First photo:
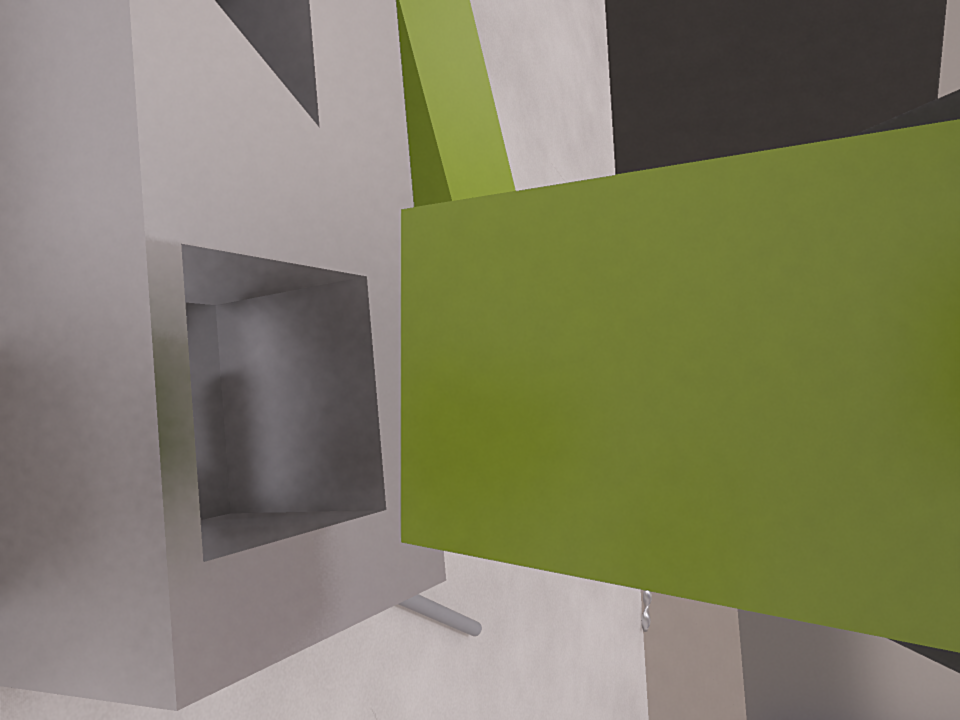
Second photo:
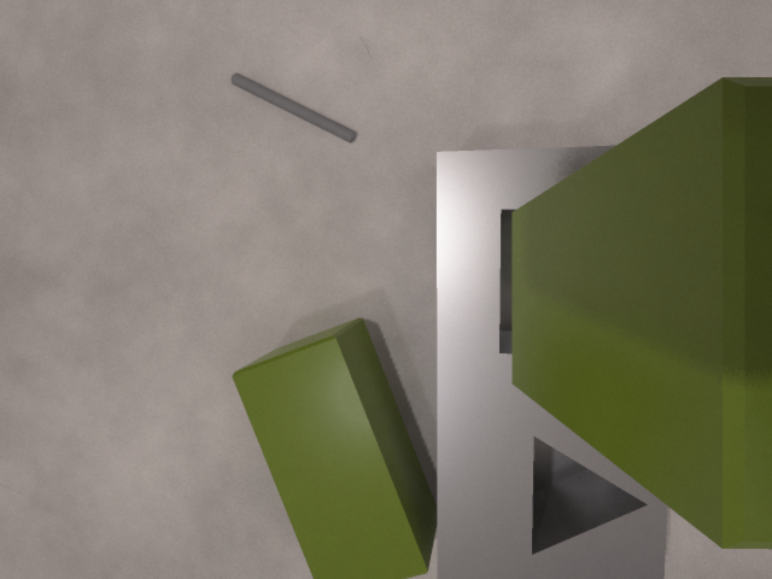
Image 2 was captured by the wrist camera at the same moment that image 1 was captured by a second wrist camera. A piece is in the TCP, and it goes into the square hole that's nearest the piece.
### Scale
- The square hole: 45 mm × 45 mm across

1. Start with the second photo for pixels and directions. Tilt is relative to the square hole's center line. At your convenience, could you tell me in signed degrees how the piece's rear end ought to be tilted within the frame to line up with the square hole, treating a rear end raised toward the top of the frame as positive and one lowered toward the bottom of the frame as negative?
-6°
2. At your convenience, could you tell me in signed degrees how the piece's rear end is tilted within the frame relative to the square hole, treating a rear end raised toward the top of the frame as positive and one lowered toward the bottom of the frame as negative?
+6°
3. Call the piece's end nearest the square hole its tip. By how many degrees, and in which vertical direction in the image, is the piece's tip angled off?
6° down
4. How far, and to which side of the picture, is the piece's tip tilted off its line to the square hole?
10° to the left
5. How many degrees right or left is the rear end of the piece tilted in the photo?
10° right.
